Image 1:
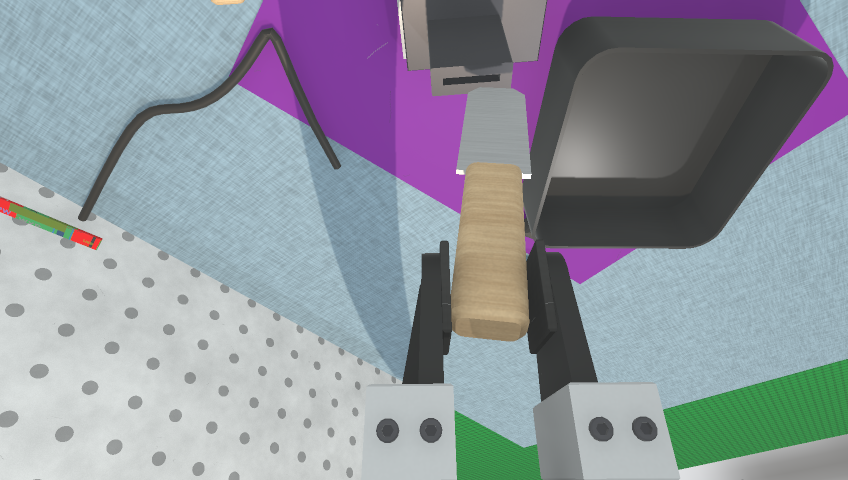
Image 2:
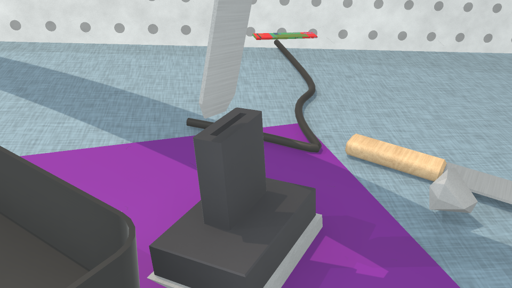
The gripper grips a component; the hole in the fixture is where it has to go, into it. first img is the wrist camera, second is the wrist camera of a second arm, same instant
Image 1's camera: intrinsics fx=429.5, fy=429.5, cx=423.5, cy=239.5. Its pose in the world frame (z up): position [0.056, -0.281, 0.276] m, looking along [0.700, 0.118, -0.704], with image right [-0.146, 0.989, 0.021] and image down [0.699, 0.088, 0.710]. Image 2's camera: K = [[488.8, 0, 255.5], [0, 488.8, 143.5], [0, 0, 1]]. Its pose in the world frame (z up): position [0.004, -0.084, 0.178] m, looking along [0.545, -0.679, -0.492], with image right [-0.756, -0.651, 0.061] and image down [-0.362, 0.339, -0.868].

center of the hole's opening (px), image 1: (471, 79)
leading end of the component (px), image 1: (496, 88)
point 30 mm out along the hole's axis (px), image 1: (477, 117)
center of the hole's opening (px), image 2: (229, 123)
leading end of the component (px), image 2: (215, 114)
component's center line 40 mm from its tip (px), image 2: (229, 27)
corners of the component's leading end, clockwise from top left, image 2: (203, 117), (223, 110), (225, 111), (205, 118)
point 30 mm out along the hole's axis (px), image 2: (223, 63)
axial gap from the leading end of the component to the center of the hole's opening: 0.0092 m
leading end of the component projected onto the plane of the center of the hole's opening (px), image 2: (216, 132)
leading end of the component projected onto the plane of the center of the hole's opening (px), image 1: (493, 77)
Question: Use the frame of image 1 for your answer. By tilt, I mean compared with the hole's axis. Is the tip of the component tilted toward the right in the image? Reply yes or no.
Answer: yes
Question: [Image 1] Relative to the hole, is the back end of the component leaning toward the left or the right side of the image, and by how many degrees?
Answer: Toward the left side, 6.3 degrees
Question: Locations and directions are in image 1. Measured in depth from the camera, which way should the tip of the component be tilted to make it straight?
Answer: Toward the camera
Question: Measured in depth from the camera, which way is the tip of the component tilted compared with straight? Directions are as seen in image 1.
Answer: Away from the camera
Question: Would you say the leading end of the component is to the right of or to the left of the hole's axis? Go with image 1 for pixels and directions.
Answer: right
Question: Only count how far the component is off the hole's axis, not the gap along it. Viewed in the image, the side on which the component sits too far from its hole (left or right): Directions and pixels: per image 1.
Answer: Right
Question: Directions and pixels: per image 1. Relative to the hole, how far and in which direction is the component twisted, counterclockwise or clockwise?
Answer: It's twisted 2.3° clockwise.
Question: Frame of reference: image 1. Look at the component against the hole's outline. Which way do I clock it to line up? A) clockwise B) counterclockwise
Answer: B
